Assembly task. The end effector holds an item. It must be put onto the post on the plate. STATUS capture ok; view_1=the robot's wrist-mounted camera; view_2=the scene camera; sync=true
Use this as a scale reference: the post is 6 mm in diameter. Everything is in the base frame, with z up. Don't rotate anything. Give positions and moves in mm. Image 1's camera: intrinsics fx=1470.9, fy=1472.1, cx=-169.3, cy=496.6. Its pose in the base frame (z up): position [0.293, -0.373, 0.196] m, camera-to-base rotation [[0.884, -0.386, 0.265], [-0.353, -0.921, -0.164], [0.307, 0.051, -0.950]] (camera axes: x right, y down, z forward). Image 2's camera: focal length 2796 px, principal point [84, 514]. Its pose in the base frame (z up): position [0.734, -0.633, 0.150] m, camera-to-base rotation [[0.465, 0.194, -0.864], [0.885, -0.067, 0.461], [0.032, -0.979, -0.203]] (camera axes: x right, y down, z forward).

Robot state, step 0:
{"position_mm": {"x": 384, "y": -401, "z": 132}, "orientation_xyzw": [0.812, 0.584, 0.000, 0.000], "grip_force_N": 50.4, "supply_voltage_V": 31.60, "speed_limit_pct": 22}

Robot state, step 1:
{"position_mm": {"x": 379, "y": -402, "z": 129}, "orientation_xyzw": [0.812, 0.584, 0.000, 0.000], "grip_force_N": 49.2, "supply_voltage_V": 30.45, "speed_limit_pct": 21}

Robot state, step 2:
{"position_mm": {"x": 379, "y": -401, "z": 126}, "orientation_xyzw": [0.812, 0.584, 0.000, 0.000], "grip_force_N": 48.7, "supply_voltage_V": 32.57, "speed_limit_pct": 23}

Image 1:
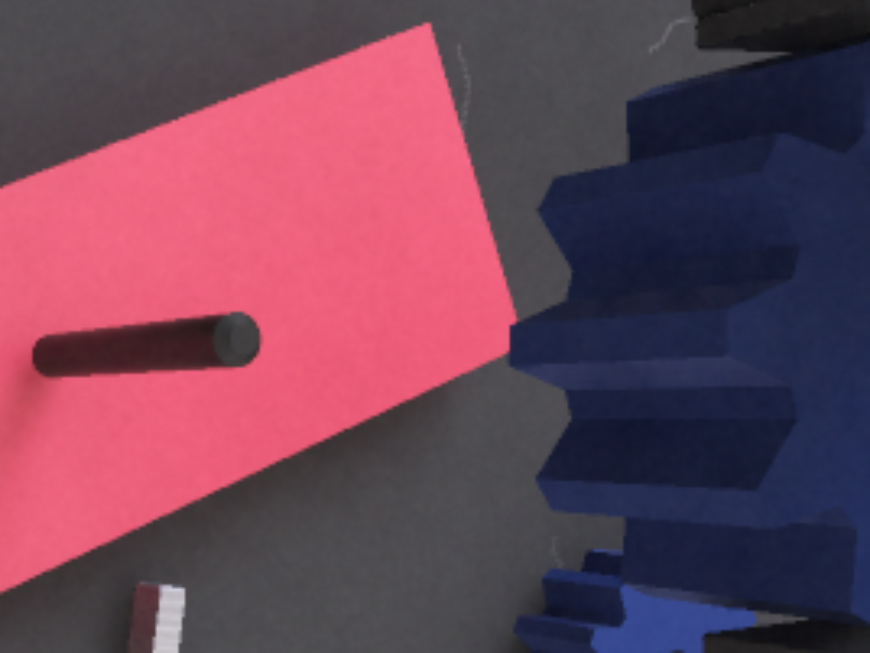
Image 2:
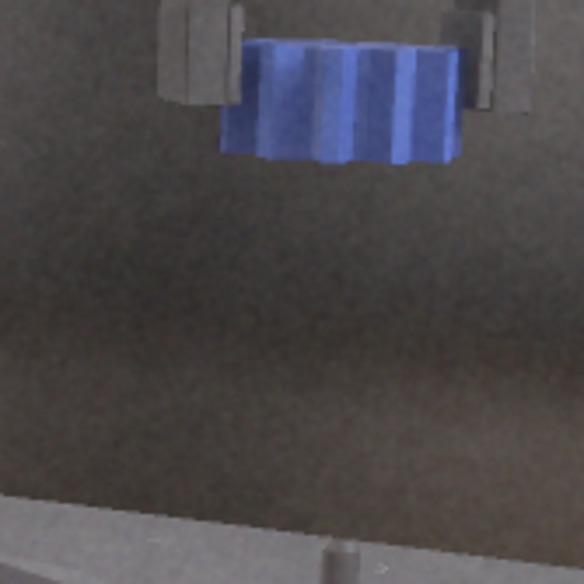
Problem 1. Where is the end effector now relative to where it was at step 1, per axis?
{"x": 0, "y": 1, "z": -3}
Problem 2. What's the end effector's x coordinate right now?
379 mm
